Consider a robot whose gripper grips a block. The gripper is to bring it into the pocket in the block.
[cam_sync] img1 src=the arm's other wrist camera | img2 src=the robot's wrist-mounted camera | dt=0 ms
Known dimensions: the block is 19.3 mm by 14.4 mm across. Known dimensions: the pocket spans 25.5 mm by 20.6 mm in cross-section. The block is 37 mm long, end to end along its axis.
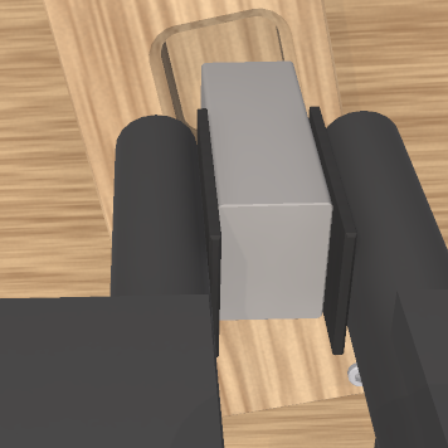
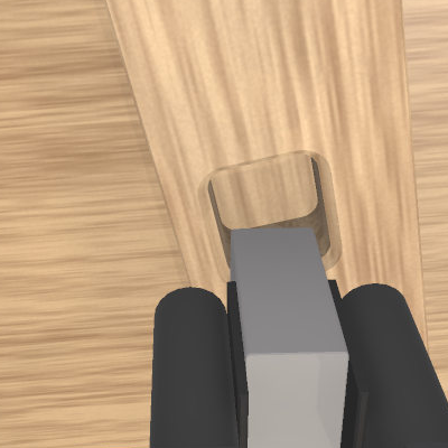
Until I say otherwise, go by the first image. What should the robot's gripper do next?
Tilt the block's back end 9 degrees towards the camera, pivoting on its tip. Twist it 12 degrees counterclockwise, as seen from its back end. Then guide it straight in.
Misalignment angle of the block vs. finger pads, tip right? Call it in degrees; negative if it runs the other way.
0
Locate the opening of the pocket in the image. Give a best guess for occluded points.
[230, 96]
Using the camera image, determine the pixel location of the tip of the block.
[245, 113]
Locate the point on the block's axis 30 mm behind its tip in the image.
[265, 230]
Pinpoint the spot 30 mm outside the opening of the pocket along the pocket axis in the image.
[239, 174]
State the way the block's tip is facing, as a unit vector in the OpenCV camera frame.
[-0.01, -0.52, 0.86]
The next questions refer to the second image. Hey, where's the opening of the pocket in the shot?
[272, 223]
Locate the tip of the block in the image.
[270, 275]
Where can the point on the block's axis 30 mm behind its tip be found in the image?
[288, 377]
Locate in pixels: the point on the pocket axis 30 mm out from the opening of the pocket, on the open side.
[295, 332]
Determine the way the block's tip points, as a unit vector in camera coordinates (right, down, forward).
[-0.01, -0.52, 0.86]
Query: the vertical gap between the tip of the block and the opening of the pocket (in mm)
12.6 mm
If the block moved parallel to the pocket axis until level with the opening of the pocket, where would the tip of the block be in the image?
[262, 233]
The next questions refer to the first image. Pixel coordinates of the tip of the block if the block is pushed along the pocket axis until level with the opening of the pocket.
[241, 85]
